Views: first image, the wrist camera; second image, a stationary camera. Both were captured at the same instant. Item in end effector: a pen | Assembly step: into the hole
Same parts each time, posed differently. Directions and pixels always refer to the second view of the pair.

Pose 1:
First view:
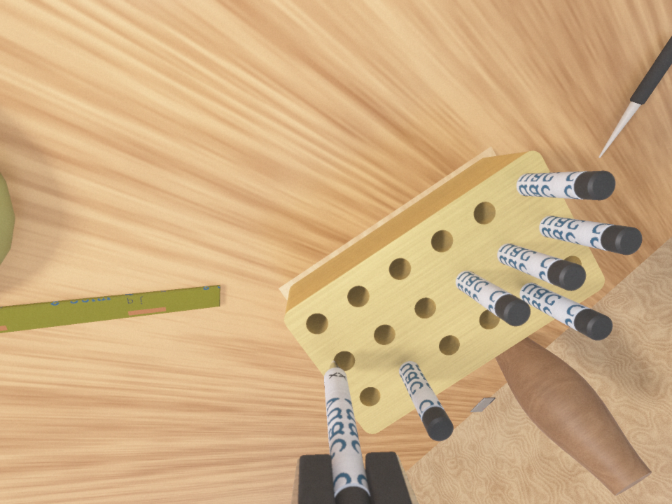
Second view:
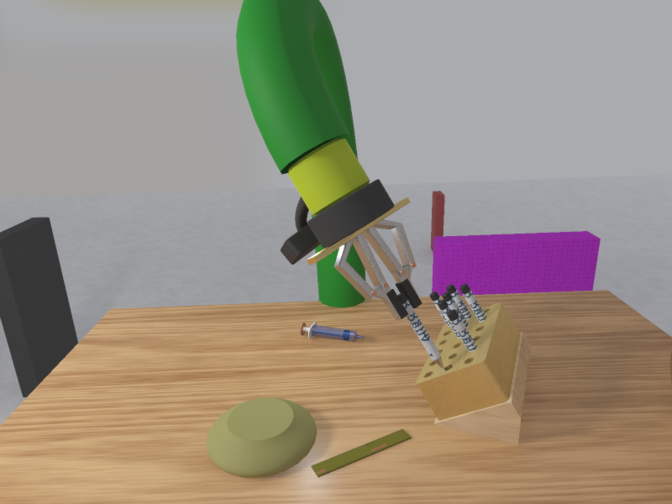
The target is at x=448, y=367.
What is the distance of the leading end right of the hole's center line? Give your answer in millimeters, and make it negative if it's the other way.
-5
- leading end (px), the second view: x=444, y=370

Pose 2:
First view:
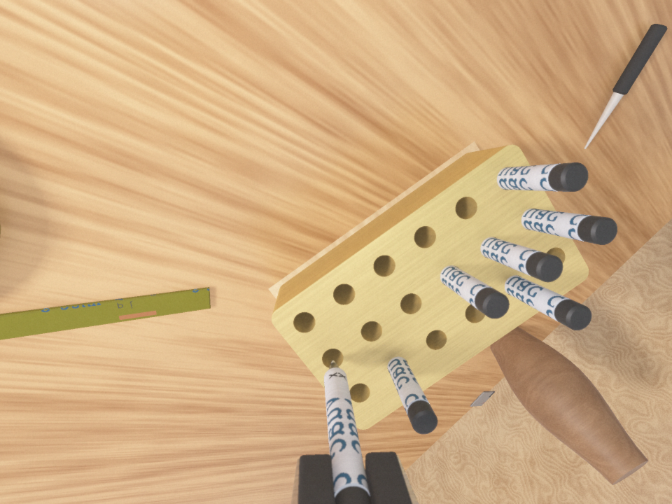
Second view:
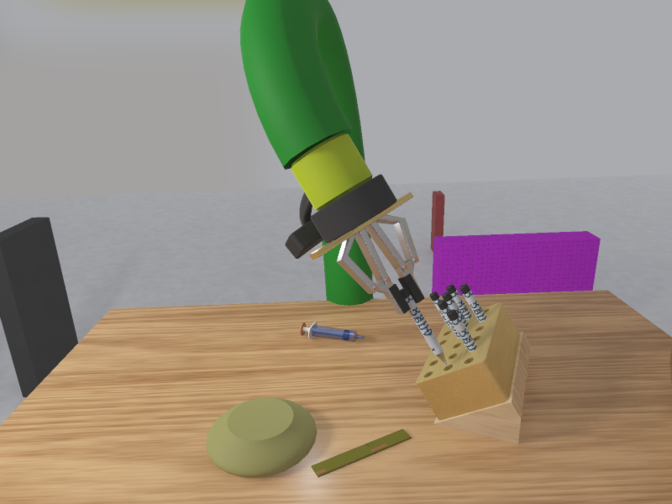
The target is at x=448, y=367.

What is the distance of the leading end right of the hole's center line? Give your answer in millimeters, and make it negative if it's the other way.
0
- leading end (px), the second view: x=446, y=365

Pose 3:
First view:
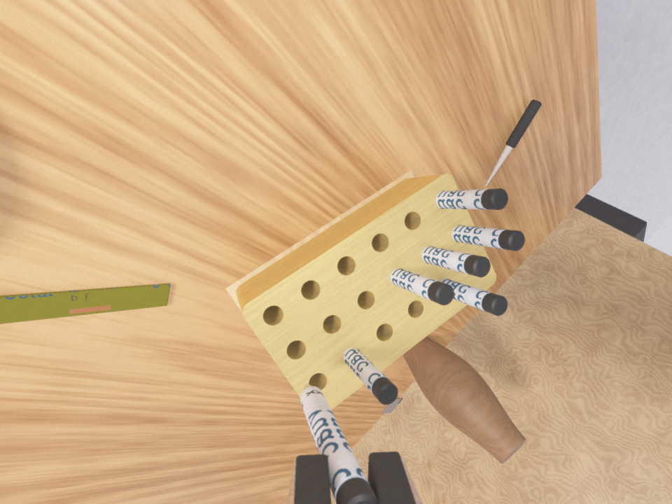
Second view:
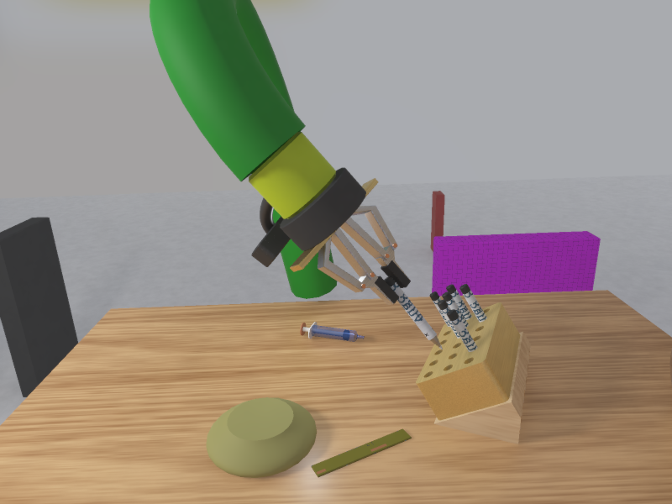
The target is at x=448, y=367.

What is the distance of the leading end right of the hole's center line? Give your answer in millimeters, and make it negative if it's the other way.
+4
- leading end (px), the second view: x=442, y=349
